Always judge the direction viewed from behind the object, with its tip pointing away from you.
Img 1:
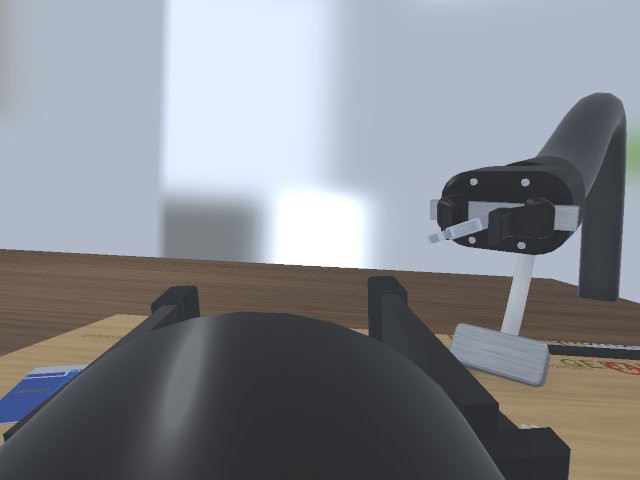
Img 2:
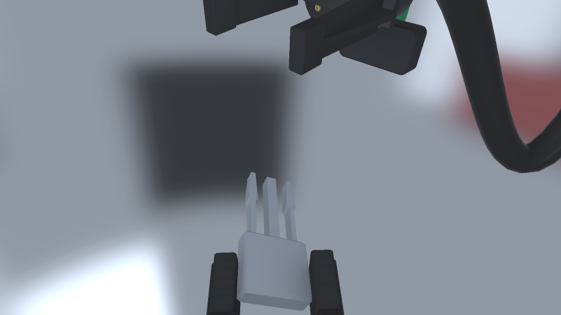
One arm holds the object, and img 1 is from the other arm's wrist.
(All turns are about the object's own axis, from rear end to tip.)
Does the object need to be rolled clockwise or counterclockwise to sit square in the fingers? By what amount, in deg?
counterclockwise, 23°
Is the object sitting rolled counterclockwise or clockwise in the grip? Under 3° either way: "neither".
clockwise
